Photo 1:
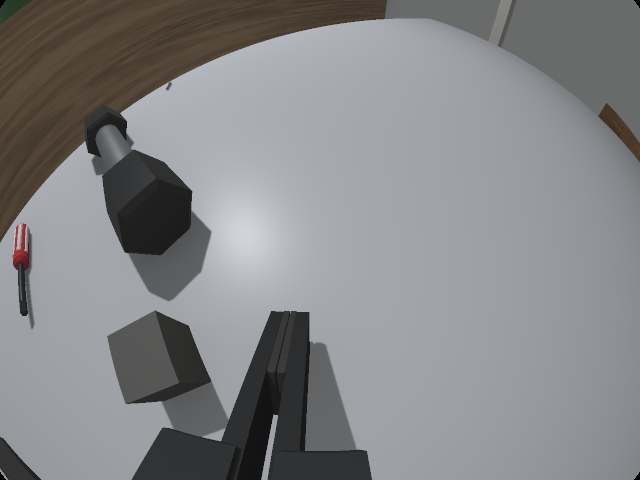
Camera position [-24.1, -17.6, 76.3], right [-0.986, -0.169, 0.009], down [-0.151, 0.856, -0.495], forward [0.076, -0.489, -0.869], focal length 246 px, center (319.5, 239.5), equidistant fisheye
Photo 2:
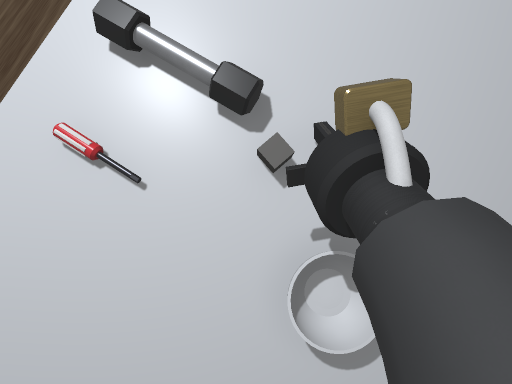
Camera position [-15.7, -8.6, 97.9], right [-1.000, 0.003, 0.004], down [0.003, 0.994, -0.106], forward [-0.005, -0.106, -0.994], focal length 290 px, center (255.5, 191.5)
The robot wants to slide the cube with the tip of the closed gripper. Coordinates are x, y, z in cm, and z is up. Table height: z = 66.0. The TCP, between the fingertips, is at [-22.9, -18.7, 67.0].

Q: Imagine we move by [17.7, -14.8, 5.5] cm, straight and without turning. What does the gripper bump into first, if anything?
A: The dumbbell

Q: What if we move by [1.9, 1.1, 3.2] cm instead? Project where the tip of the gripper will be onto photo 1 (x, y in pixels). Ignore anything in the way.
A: [203, 336]
